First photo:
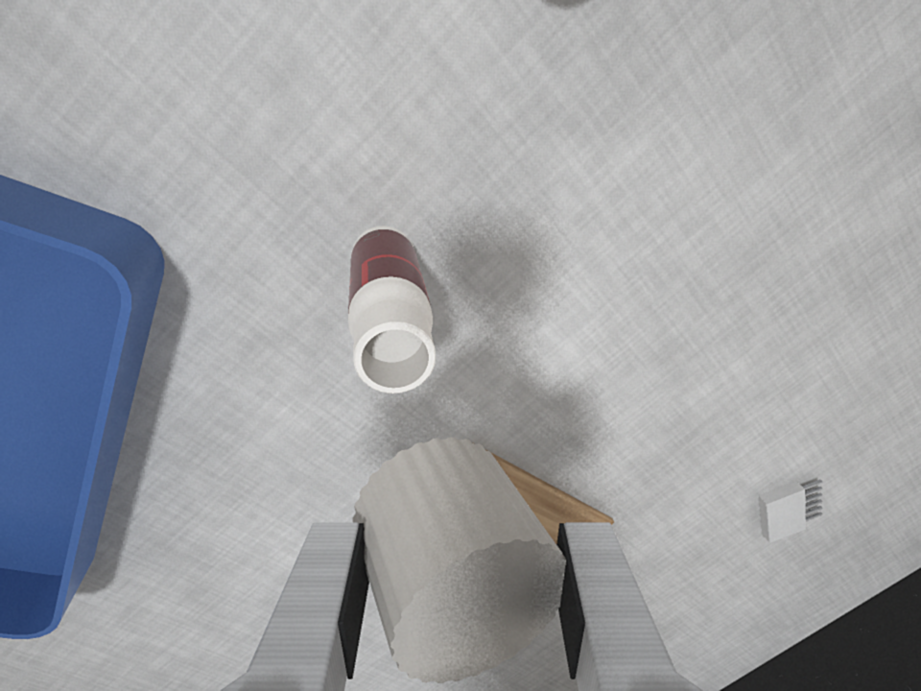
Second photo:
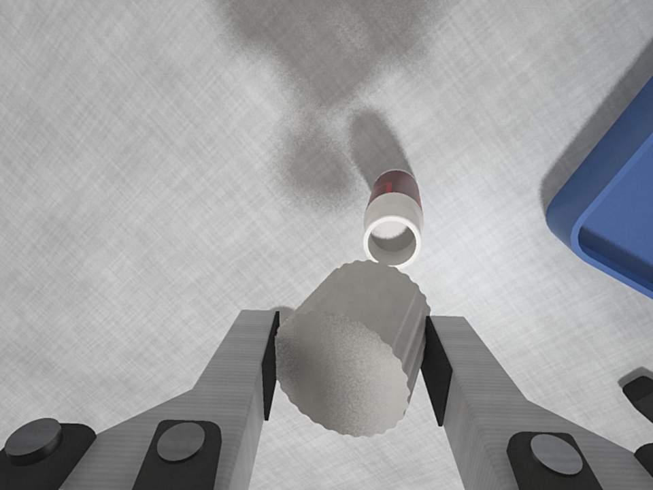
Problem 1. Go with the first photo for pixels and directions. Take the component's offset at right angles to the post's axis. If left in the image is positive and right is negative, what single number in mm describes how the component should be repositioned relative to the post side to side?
+2.8 mm
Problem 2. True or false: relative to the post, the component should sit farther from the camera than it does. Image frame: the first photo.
False
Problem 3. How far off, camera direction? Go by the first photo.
1.2 mm too far from the camera.
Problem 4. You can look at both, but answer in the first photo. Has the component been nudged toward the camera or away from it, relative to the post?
Away from it
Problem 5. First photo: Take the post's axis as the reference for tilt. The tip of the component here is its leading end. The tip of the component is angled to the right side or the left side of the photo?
It is angled to the left side.
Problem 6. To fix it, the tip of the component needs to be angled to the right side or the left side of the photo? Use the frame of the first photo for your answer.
It needs to be angled to the right side.
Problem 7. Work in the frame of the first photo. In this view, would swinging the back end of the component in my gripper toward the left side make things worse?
No
